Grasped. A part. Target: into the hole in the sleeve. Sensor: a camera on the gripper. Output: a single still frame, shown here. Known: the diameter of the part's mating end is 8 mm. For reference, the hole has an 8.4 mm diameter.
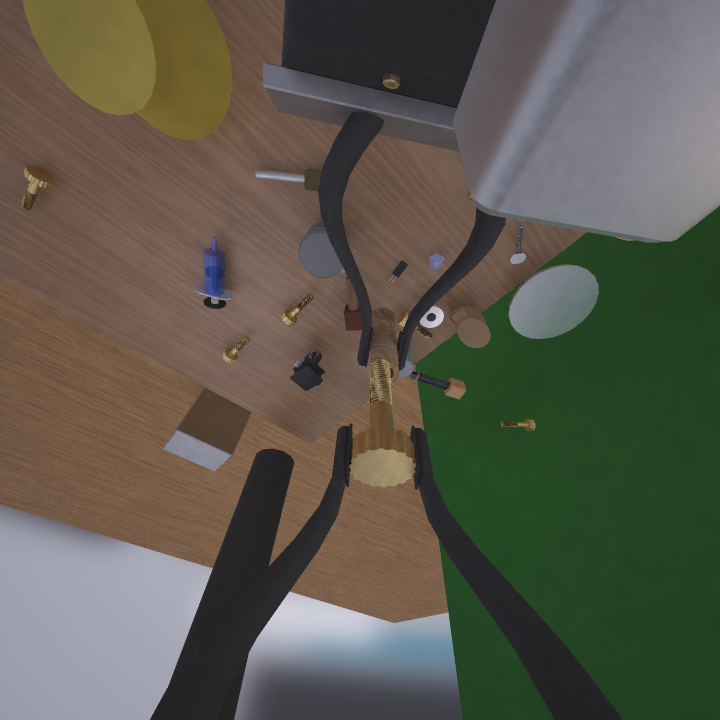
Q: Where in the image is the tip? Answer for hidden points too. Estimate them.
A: (380, 365)

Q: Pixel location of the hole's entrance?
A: (383, 373)

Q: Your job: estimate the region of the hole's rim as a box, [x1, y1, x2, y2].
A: [373, 365, 393, 381]

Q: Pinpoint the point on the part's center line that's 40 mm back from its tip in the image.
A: (381, 449)

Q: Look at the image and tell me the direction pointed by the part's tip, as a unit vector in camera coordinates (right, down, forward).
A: [0.04, -0.62, 0.79]

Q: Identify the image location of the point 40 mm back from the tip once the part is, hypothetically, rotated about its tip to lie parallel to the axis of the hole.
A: (381, 449)

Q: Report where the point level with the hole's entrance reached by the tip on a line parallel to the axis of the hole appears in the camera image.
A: (380, 364)

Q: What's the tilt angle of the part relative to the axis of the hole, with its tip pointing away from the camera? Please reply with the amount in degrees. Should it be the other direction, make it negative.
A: 1

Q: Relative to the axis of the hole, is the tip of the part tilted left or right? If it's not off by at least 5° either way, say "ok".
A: ok

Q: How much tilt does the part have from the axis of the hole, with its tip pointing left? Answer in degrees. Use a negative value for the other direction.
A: 0

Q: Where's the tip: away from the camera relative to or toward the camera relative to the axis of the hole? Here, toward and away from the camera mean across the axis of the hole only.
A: toward

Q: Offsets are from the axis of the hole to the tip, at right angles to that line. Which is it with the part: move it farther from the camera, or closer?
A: Move it farther from the camera, 5.0 mm.
